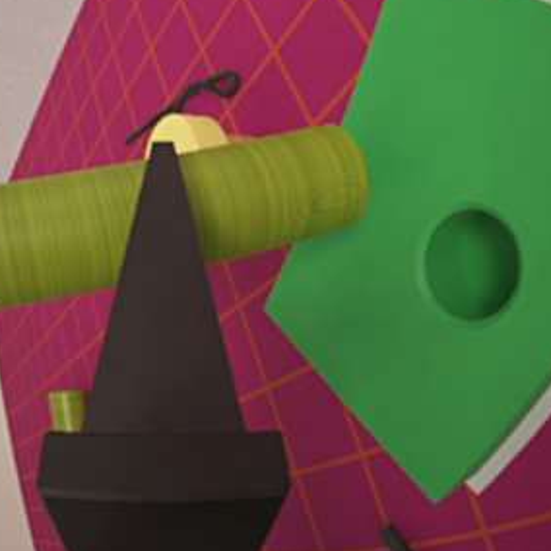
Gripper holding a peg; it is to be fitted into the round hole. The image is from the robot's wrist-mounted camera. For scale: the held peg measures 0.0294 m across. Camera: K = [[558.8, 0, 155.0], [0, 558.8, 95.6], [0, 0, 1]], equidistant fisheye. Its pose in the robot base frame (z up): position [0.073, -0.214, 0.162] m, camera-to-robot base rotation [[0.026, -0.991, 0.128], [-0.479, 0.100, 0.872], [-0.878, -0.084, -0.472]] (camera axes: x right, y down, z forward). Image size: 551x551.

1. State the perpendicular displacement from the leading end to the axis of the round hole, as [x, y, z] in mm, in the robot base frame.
[-24.4, -33.4, 0.0]
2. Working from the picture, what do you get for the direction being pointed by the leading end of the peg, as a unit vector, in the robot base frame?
[0.20, -0.23, -0.95]
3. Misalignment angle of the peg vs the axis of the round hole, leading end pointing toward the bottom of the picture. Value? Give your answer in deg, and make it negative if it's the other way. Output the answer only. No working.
-9.5
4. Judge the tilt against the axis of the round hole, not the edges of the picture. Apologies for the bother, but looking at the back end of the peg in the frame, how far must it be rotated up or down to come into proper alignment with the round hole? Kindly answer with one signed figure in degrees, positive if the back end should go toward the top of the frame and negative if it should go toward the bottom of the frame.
+9.5°
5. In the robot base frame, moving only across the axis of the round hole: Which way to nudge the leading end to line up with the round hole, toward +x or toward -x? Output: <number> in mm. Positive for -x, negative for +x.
24
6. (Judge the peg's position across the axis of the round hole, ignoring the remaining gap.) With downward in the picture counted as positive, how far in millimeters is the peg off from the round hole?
-29 mm
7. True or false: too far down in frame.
False
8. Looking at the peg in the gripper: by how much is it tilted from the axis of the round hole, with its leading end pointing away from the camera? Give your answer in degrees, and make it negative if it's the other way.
-15.2
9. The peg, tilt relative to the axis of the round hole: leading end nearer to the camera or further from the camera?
Nearer
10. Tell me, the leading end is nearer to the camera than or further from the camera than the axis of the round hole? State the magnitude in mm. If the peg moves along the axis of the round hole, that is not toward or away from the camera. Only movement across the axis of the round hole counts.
29 mm further
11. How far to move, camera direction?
29 mm toward the camera.
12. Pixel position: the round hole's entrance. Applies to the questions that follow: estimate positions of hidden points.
[466, 266]
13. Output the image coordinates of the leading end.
[342, 174]
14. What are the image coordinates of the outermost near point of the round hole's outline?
[516, 262]
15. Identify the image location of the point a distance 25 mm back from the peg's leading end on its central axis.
[264, 193]
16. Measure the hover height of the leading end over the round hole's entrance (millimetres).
14
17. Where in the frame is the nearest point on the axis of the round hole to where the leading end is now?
[437, 274]
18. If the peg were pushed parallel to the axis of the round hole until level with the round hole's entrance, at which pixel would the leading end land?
[373, 174]
